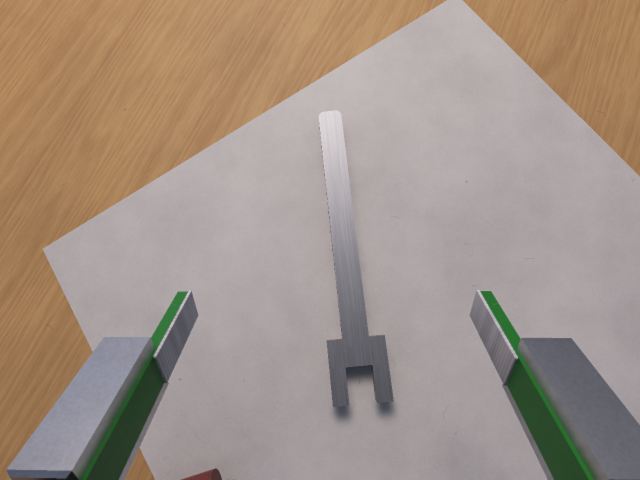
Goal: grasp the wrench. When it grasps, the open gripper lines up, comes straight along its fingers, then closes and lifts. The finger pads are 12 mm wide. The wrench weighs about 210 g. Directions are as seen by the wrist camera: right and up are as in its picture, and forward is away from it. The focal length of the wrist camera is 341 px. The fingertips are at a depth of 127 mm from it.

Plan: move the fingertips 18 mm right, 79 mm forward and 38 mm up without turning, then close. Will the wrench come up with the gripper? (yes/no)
yes

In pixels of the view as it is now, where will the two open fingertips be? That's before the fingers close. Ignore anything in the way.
(271, 217) and (443, 215)

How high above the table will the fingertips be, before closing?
10 mm

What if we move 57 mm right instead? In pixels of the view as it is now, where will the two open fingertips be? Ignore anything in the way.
(345, 302) and (627, 302)

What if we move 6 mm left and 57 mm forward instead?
(222, 283) and (413, 283)
